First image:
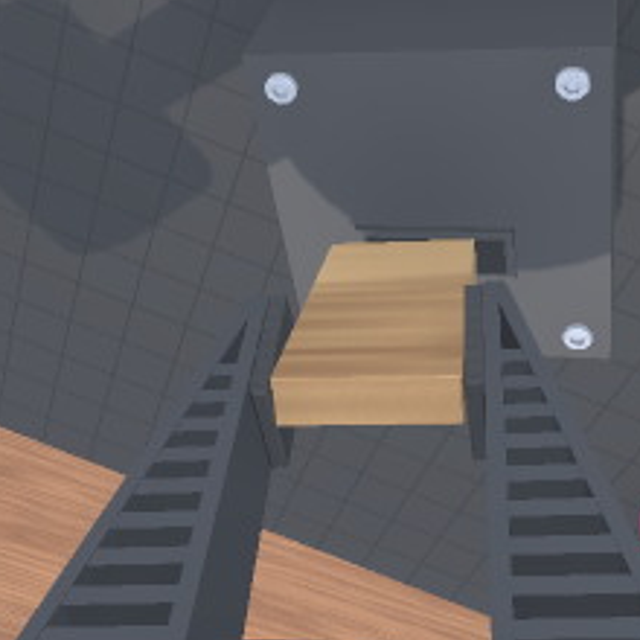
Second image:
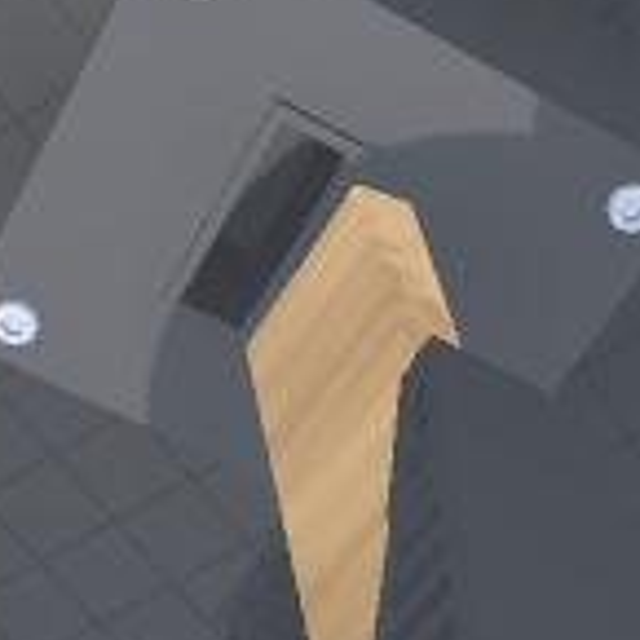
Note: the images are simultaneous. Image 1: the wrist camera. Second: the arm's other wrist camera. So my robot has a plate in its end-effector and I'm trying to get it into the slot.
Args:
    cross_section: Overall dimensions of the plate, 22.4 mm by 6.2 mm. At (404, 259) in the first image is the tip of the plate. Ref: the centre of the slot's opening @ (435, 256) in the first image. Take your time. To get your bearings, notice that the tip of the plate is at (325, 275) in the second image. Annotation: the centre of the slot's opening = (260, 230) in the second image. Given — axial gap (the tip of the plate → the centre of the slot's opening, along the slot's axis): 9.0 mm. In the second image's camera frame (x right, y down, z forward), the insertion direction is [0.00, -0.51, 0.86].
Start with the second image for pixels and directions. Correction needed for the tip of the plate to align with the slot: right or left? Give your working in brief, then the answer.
Leading end at (325, 275), slot at (260, 230)
Gap along the axis ≈ 9.0 mm
Pushed straight in, it lands at (328, 235)
Its miss has a component of 68.2 px right
Scale that way ≈ 9.67 px/mm
Offset = 68.2 / 9.67 = 7.1 mm
Answer: Left

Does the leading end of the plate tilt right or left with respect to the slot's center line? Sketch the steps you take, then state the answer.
Leading end at (325, 275)
20 mm back along its center line: (366, 422)
If it were straight, that would be at (317, 381)
The difference has a component of 54.4 px right
At about 11.23 px/mm, that's 54.4 / 11.23 = 4.8 mm
Its rear end leans asin(4.8 / 20) = 14° that way, so its leading end points left
Answer: Left

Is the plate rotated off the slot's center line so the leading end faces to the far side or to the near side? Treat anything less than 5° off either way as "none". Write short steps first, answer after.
Leading end at (325, 275)
20 mm back along its center line: (366, 422)
If it were straight, that would be at (317, 381)
The difference has a component of 41.1 px to the far side
At about 9.51 px/mm, that's 41.1 / 9.51 = 4.3 mm
Its rear end leans asin(4.3 / 20) = 12° that way, so its leading end points to the near side
Answer: Near side
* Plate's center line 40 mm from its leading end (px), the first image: (373, 377)
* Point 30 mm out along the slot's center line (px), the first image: (403, 385)
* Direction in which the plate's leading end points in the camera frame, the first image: [0.12, -0.33, 0.94]
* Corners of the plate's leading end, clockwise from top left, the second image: (355, 183), (410, 202), (298, 359), (245, 345)
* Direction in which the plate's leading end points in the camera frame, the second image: [-0.21, -0.69, 0.69]
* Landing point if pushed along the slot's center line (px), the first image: (413, 225)

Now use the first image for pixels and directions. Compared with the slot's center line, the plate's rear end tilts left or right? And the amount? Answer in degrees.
Right, 1°
